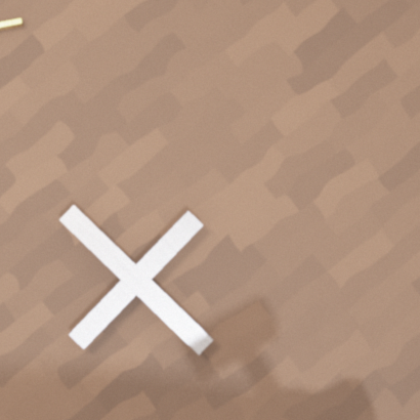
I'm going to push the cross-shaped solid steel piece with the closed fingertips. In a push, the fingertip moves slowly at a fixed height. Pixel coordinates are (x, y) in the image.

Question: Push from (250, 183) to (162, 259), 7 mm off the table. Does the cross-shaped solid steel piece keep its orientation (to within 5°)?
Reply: Yes
